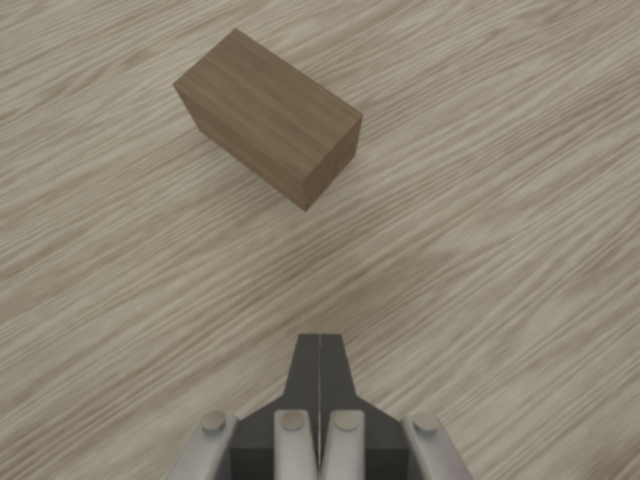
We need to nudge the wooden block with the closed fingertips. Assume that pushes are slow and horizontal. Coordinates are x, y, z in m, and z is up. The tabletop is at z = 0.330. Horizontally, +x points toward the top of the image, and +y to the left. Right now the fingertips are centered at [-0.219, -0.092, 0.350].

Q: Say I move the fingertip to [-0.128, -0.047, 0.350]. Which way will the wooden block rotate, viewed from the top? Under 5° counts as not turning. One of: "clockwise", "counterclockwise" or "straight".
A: clockwise

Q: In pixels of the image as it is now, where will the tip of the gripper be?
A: [203, 109]

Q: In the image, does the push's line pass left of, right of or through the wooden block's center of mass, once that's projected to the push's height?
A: Left of it
